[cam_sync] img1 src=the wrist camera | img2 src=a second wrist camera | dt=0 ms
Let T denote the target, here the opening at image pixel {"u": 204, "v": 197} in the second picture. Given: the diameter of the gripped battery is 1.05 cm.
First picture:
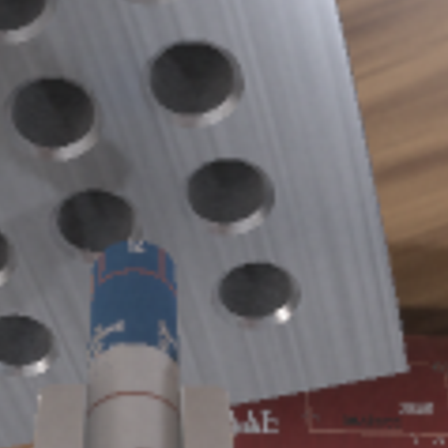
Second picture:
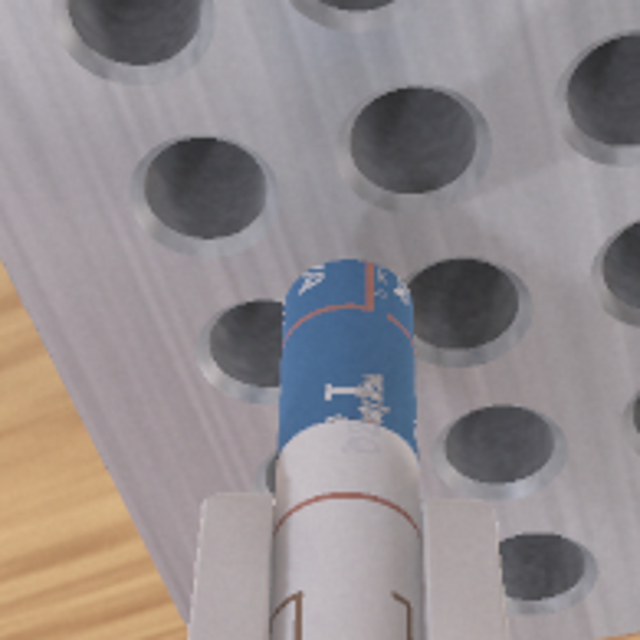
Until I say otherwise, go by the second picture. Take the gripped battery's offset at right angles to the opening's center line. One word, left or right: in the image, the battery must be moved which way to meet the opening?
left
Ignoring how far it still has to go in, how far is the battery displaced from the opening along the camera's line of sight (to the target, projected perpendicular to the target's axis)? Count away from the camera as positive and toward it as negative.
-1.0 mm
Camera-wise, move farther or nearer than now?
Farther
